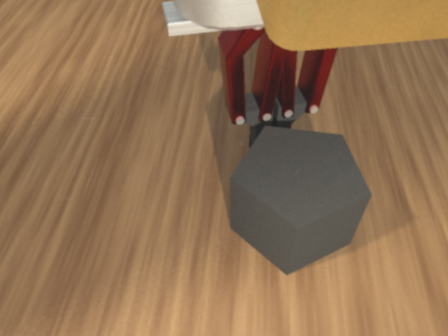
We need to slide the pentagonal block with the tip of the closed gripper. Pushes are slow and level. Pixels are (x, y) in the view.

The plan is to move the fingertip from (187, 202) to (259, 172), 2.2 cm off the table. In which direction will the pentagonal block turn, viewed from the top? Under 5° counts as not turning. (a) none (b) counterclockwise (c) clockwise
c
